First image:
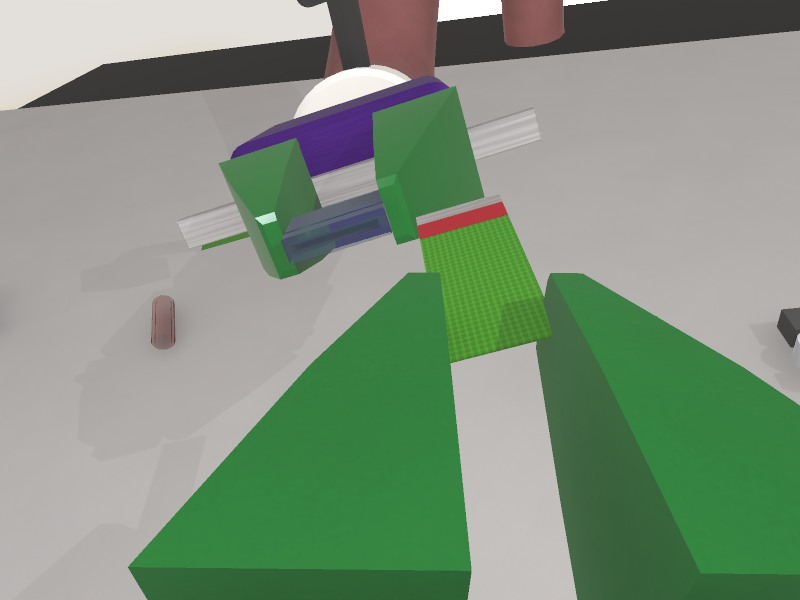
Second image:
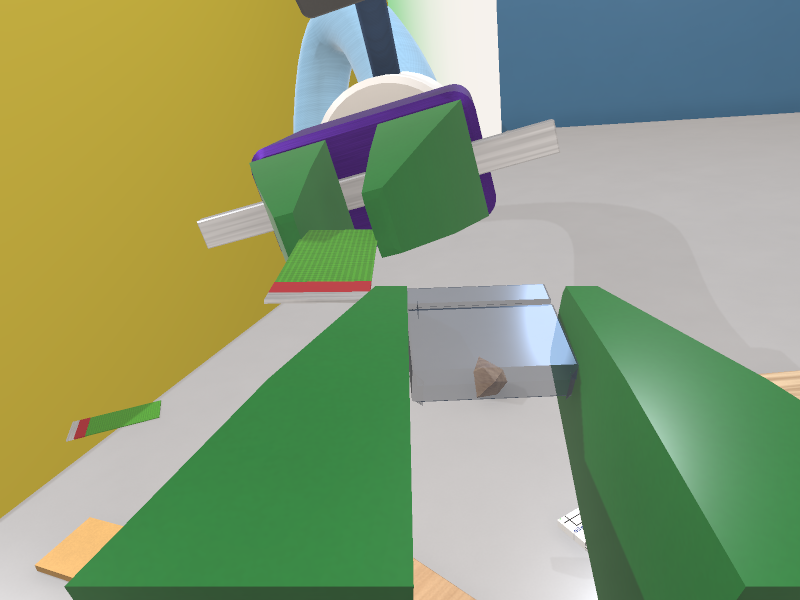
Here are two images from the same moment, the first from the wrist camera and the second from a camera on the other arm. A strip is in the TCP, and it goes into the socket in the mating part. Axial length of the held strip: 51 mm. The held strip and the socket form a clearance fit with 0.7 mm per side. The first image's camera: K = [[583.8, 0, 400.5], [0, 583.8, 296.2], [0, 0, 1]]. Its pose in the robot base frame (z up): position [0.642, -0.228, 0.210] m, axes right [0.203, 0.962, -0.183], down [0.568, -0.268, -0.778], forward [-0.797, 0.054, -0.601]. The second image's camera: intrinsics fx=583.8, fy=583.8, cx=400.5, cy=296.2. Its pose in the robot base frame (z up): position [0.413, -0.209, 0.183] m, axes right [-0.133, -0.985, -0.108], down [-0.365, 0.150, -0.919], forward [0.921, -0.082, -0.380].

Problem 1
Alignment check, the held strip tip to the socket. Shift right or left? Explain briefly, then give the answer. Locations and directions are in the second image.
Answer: Tip at (316, 301), socket at (473, 299)
Gap along the axis ≈ 2.8 mm
Pushed straight in, it lands at (315, 310)
Its miss has a component of 158.1 px left
Scale that way ≈ 5.19 px/mm
Offset = 158.1 / 5.19 = 30.5 mm
So: Right

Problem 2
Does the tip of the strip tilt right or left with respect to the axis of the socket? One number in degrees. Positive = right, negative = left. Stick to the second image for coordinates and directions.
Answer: -3

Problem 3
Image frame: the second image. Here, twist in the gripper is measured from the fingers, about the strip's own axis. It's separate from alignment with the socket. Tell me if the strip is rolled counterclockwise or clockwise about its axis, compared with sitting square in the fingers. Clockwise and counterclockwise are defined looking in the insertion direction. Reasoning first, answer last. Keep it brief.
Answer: Across its tip, its midline runs from (264, 301) to (368, 300)
Square in the fingers, that would run from (267, 314) to (365, 287)
So it's rolled about 16° counterclockwise
So: Counterclockwise

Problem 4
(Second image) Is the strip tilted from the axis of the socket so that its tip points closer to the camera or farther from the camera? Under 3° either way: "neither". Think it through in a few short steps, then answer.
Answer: Tip at (316, 301)
50 mm back along its center line: (341, 231)
If it were straight, that would be at (327, 185)
The difference has a component of 43.3 px farther from the camera
At about 3.31 px/mm, that's 43.3 / 3.31 = 13.1 mm
Its tail end leans asin(13.1 / 50) = 15° that way, so its tip points closer to the camera
So: Closer
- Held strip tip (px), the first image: (457, 206)
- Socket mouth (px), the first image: (336, 237)
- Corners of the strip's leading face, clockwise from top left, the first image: (416, 217), (498, 193), (498, 196), (417, 219)
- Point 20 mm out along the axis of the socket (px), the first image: (331, 262)
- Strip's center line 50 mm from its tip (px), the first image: (499, 346)
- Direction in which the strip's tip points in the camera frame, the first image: [-0.07, -0.60, 0.79]
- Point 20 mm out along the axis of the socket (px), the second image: (459, 244)
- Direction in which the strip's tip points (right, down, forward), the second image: [0.00, 0.38, -0.93]
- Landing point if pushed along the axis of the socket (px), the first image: (455, 204)

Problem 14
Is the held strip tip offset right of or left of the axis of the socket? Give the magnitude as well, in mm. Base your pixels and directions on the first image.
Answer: Right, 29.4 mm

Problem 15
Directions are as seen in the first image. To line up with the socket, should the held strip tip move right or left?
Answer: Left

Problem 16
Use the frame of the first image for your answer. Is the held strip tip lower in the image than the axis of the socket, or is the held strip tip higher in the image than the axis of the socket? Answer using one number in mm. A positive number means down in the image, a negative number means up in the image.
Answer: -7.9

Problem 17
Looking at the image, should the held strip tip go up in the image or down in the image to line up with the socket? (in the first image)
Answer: Down
